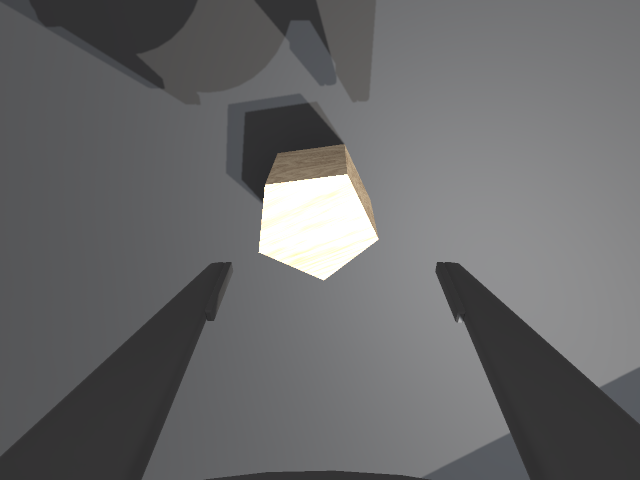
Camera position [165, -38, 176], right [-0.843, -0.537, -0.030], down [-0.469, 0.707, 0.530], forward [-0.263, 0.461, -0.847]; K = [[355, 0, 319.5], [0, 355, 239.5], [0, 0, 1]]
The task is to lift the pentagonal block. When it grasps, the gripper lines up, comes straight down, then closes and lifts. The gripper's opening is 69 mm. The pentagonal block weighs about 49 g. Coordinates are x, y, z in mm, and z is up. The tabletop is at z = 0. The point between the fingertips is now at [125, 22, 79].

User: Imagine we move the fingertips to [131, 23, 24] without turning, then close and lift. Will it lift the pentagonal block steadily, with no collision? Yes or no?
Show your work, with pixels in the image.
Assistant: Open fingertips: [248, 193] and [395, 192]
Their height above the table: 24 mm
Way in: clear.
The fingers overlap it by 17 mm from their tips.
Width at the pads: 43 mm
Once gripped, the pads press on it about 20° from head-on.
Weight: about 49 g
Center of mass: [316, 208], 10 mm horizontally from the middle of where it's gripped
The pads can hold that.
Answer: Yes
